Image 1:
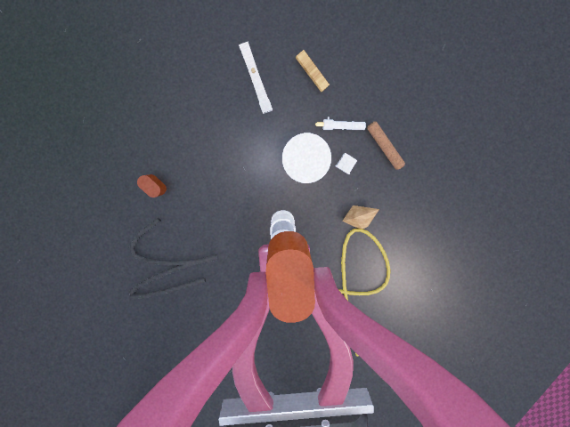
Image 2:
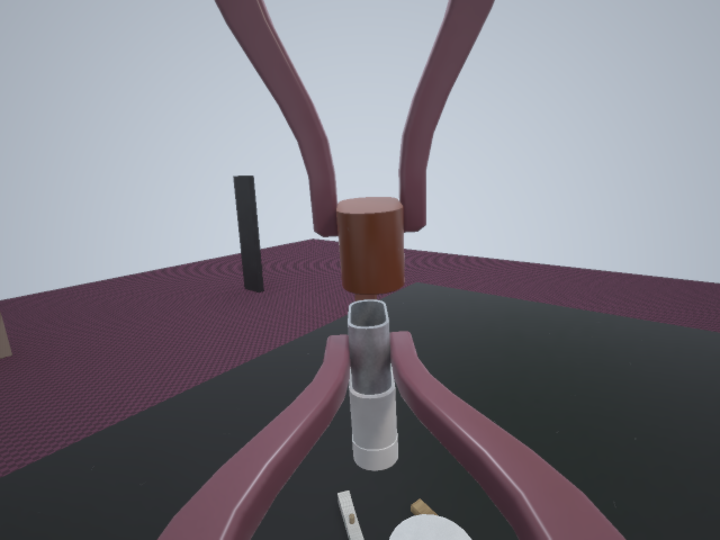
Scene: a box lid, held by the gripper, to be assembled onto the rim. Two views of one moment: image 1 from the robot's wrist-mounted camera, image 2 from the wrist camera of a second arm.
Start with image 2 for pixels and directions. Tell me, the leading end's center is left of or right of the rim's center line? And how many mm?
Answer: 2.2 mm right
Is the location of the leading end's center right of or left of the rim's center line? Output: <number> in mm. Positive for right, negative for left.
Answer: 2.2
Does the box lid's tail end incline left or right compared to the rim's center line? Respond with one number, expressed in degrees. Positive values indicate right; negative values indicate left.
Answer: -0.1
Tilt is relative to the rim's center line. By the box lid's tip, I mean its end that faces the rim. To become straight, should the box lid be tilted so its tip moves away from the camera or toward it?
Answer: It should be tilted so its tip moves toward the camera.
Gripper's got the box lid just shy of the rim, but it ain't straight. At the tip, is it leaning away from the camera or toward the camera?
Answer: Away
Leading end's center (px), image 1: (289, 263)
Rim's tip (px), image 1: (284, 254)
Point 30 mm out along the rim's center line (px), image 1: (285, 277)
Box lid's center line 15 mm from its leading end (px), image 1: (290, 278)
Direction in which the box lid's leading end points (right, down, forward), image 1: [-0.03, -0.26, 0.96]
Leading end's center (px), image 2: (372, 275)
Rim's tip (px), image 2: (367, 312)
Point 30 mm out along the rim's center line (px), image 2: (362, 221)
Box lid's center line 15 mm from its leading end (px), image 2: (370, 230)
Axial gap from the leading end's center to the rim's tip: 12.5 mm
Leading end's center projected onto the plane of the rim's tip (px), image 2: (374, 312)
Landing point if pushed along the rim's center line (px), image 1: (288, 254)
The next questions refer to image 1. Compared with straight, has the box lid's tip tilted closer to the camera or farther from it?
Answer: Closer to the camera.
